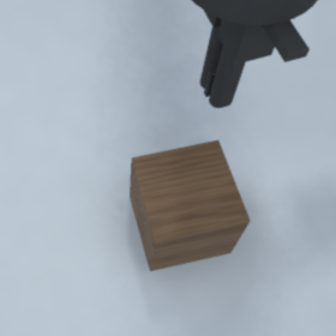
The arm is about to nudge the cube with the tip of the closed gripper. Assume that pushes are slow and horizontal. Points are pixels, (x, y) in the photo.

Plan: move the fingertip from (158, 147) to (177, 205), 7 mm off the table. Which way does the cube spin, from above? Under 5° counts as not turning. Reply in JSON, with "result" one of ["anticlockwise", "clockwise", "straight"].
{"result": "straight"}
